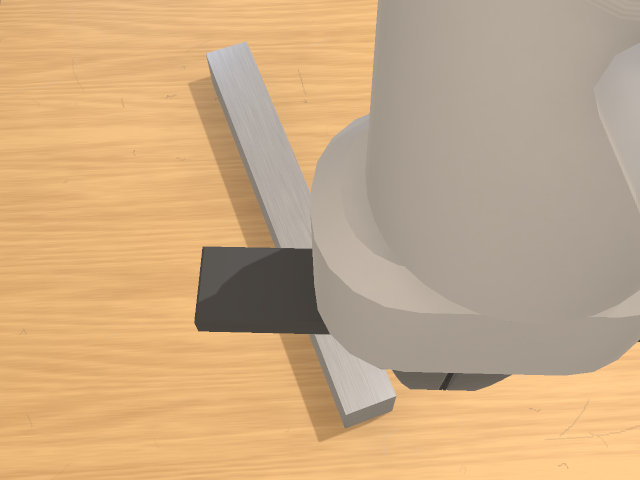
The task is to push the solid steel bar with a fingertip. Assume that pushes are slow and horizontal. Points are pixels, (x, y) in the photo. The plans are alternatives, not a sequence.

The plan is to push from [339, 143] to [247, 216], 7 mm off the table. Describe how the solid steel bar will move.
It slides, and turns counterclockwise by about 25° (seen from above).

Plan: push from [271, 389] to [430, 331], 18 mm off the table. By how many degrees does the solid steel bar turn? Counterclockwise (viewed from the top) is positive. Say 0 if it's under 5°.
27

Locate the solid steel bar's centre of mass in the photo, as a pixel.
[291, 217]

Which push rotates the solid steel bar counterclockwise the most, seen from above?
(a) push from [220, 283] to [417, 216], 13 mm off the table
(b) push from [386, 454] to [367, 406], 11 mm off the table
(a)

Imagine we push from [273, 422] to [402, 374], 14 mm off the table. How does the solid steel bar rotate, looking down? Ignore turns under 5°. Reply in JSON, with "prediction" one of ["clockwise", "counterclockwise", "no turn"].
{"prediction": "counterclockwise"}

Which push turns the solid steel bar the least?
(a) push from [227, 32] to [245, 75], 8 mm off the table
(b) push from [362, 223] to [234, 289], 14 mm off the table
(a)

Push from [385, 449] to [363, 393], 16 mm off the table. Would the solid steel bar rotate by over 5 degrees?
No

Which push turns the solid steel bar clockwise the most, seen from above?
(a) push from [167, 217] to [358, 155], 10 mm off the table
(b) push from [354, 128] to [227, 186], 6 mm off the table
(a)

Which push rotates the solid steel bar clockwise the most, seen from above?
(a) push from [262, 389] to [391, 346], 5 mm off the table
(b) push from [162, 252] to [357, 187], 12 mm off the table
(b)
